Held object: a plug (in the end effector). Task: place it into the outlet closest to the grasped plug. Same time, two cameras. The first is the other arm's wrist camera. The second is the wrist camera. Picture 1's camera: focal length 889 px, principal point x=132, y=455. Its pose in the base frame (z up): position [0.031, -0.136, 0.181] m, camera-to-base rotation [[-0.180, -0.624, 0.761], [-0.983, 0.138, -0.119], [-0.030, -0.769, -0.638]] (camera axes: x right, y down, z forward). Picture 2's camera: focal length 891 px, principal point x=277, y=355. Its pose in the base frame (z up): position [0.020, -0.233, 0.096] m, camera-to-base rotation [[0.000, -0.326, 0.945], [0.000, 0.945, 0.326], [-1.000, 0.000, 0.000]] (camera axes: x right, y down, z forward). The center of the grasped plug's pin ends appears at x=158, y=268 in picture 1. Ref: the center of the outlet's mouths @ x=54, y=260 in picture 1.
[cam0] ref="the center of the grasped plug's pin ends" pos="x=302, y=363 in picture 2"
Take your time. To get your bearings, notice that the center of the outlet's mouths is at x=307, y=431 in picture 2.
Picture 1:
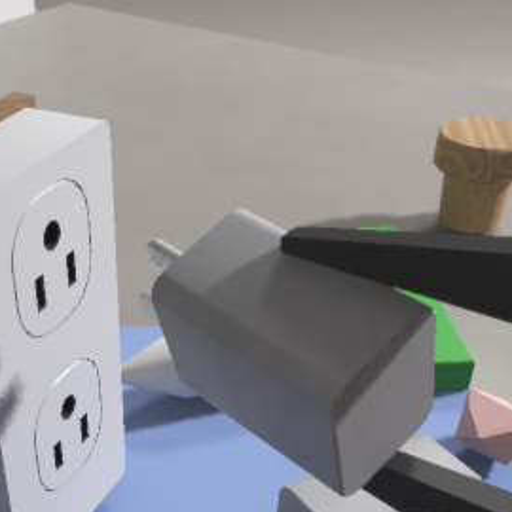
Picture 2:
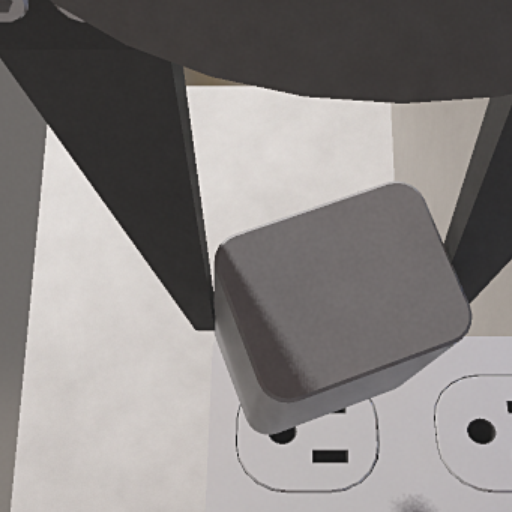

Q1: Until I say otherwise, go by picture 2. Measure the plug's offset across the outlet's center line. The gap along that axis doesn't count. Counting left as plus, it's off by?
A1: 1.9 mm
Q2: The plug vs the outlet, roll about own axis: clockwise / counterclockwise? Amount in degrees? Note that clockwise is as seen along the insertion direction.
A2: counterclockwise, 22°
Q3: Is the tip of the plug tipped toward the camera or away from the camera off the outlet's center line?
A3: away
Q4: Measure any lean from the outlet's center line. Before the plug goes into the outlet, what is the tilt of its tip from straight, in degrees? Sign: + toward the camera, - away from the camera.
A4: -20°
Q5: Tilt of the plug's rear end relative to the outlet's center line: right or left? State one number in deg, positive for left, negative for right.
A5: -6
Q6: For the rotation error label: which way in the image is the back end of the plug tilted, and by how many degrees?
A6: Right, 6°
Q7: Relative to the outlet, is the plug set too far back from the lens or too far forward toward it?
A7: Too far back from the lens, 3.9 mm.
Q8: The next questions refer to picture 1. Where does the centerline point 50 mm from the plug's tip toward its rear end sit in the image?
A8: x=341, y=381
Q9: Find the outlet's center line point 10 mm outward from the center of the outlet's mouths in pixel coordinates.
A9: x=92, y=269
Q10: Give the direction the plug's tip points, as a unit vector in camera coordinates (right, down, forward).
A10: [-0.65, -0.53, 0.55]
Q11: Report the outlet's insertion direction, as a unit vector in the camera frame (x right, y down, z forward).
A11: [-0.87, -0.29, 0.39]
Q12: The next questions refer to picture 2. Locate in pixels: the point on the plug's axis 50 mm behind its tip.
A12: x=334, y=305
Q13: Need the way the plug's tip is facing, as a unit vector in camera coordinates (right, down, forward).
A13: [-0.07, 0.19, 0.98]
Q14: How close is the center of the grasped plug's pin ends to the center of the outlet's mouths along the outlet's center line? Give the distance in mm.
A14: 24.0 mm
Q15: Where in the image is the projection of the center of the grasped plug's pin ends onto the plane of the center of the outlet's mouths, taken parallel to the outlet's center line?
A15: x=300, y=416
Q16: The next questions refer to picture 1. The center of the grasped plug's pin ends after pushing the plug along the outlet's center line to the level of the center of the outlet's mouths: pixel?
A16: x=63, y=245
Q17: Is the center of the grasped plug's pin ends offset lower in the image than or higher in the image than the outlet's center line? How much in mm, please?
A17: higher, 3.5 mm
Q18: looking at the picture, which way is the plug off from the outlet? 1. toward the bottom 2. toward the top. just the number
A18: 2
